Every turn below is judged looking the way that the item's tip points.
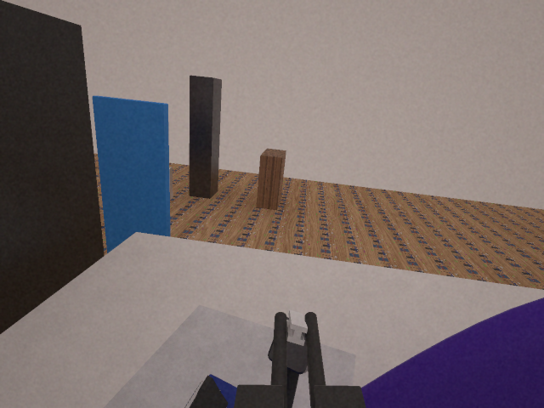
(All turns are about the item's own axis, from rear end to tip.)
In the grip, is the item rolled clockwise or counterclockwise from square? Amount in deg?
clockwise, 16.1°

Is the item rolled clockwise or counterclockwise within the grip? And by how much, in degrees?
clockwise, 16.1°
